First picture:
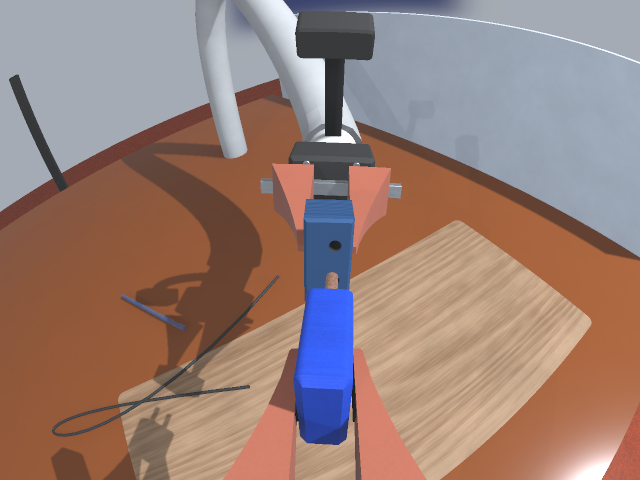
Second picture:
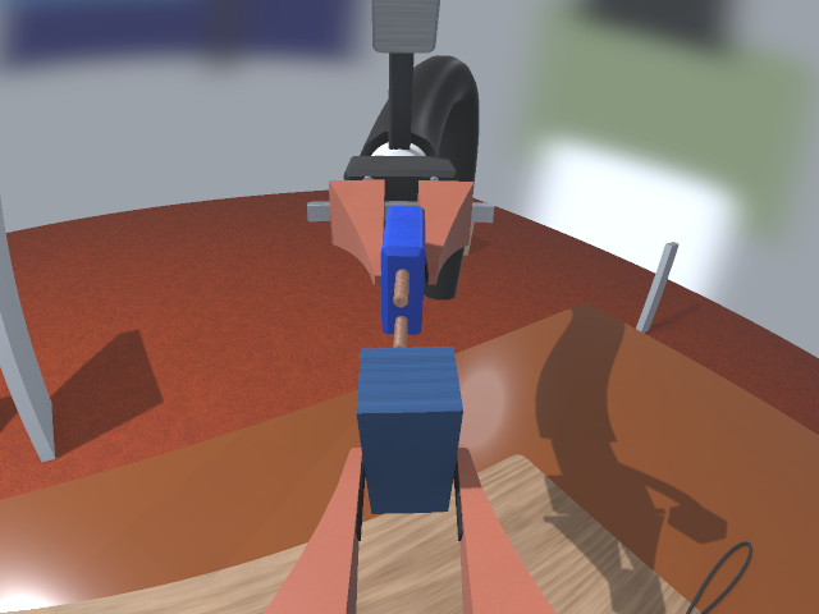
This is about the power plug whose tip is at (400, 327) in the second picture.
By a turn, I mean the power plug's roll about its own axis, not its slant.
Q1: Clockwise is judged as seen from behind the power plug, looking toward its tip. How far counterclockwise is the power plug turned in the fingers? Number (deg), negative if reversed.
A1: 0
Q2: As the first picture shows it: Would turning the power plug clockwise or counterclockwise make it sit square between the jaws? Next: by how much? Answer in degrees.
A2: 0°
